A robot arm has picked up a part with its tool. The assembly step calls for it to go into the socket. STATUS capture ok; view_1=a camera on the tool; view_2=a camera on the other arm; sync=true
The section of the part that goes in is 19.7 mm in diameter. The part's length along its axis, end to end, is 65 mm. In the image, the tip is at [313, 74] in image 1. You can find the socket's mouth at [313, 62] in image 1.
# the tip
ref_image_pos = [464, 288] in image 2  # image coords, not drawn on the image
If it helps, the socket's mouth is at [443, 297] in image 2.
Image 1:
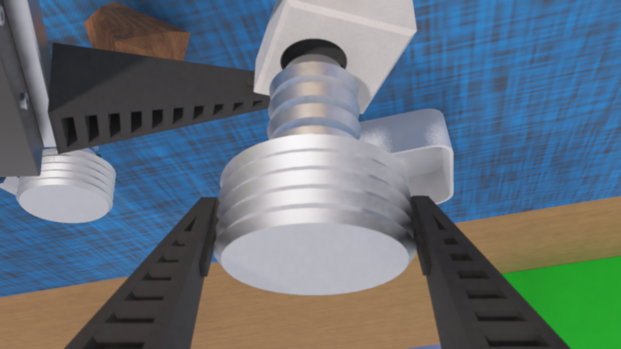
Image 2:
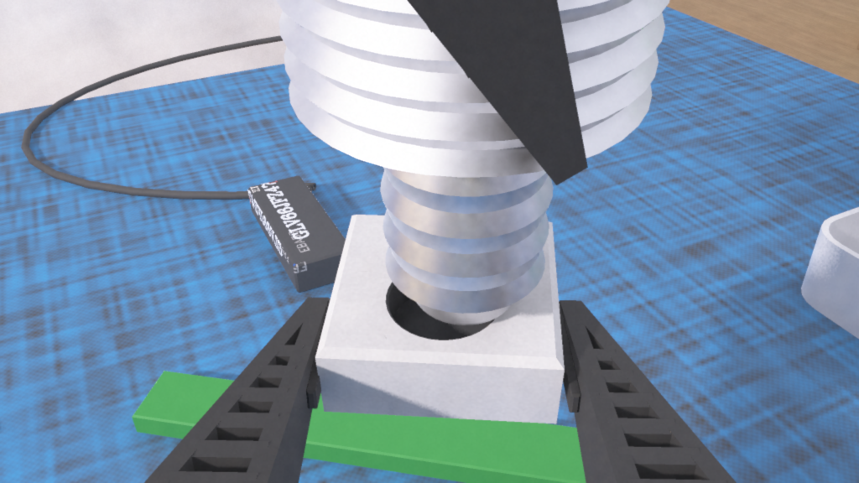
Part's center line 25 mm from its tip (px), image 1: [314, 137]
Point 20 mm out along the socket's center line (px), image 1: [314, 112]
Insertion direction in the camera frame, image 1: [0.00, -0.85, 0.52]
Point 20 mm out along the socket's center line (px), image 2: [443, 211]
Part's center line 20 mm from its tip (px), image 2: [466, 201]
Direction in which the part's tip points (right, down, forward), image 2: [0.01, 0.78, 0.63]
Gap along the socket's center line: 1 mm
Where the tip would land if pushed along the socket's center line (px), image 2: [464, 294]
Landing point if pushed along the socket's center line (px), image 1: [313, 71]
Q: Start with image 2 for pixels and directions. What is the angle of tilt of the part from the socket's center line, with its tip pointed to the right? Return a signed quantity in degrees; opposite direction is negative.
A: 0
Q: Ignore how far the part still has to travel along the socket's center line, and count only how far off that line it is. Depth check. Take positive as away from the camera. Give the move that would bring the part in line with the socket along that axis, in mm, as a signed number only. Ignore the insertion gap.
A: -1
